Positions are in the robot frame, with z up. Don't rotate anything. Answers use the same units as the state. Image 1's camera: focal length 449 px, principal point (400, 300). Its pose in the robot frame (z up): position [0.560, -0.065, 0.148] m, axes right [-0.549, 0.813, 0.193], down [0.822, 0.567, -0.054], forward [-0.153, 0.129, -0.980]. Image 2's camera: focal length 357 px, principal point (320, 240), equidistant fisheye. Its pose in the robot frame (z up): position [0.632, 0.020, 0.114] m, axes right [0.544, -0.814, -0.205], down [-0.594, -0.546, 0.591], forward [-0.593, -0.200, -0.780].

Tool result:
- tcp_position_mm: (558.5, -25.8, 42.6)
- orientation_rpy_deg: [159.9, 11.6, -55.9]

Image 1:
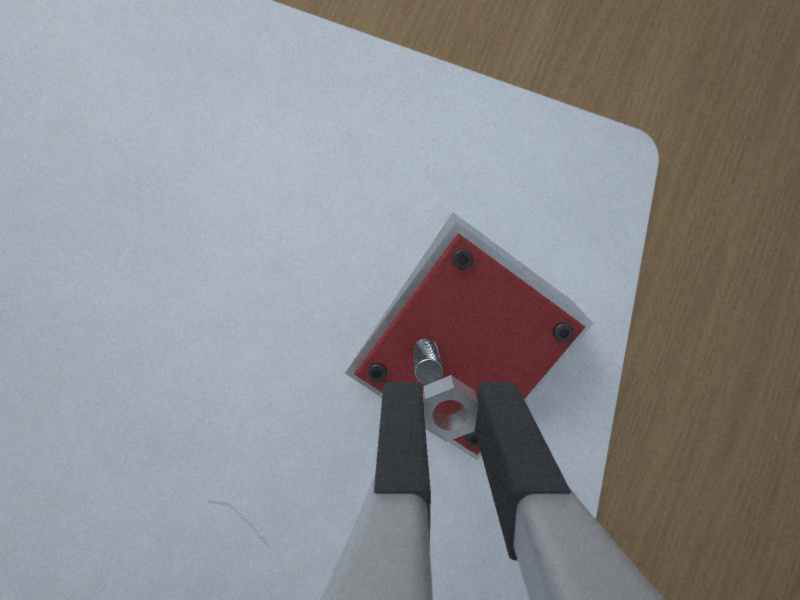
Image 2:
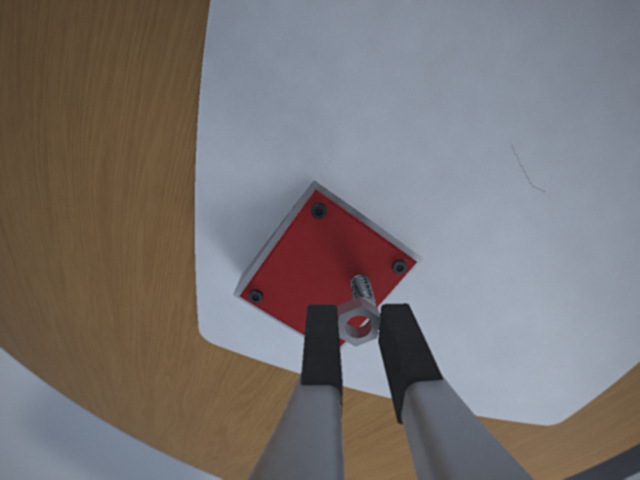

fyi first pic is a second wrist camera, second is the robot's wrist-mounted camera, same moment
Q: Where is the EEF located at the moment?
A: (558.5, -25.8, 42.6)
